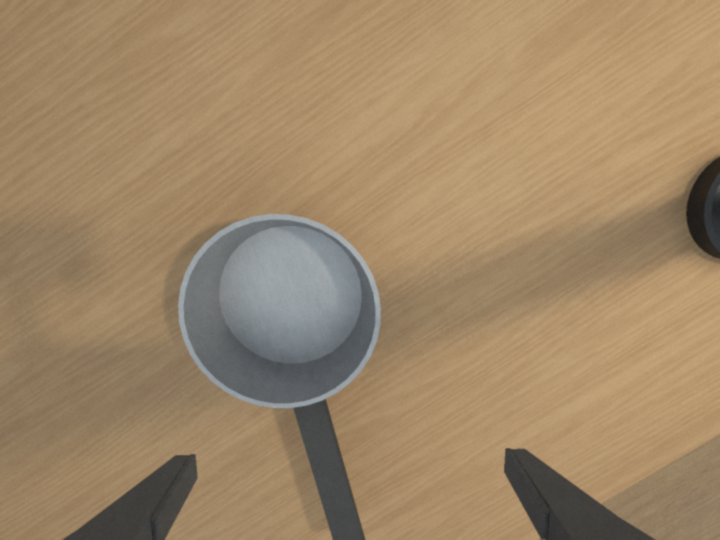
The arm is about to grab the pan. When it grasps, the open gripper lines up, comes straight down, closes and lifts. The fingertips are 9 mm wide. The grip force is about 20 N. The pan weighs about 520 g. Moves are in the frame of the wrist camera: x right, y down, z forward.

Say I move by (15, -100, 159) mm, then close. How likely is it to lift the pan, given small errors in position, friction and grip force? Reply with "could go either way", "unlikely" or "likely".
unlikely

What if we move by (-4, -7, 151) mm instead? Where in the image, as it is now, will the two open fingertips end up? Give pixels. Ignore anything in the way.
(279, 349) and (420, 348)

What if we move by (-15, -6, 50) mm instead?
(207, 397) and (429, 393)

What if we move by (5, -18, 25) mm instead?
(235, 385) and (493, 381)

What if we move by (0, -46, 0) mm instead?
(197, 318) and (504, 315)
